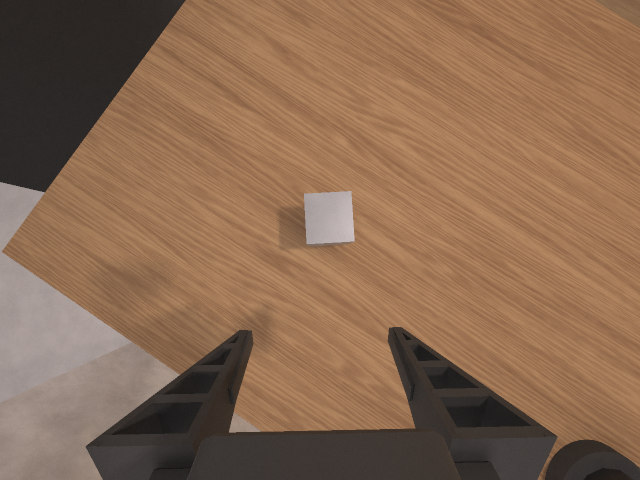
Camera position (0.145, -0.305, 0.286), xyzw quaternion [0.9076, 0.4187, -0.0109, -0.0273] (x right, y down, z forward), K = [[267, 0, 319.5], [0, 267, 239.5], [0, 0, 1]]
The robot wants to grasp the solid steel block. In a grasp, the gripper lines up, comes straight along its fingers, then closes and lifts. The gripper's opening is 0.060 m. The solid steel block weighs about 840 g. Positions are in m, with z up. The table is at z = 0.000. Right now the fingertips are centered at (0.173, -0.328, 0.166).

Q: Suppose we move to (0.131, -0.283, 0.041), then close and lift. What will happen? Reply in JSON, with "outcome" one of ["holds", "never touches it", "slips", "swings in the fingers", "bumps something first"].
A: {"outcome": "holds"}

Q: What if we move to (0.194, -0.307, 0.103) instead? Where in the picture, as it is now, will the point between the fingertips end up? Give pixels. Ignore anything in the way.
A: (364, 312)

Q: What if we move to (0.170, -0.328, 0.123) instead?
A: (317, 310)

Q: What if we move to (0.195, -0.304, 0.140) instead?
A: (380, 323)

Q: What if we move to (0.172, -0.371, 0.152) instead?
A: (252, 384)
